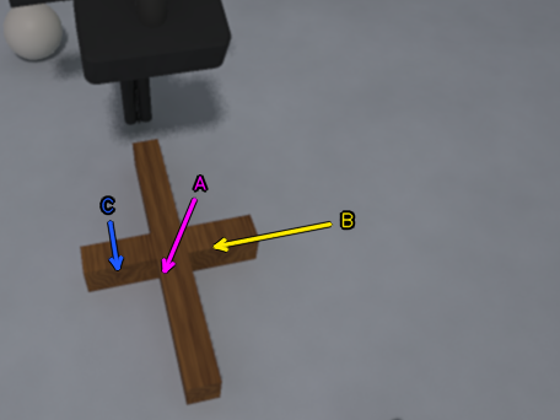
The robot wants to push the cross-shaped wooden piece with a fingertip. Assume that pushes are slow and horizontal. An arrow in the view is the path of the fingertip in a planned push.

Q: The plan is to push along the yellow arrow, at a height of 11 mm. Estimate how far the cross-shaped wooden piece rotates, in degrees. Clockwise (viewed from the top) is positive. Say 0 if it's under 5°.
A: 0
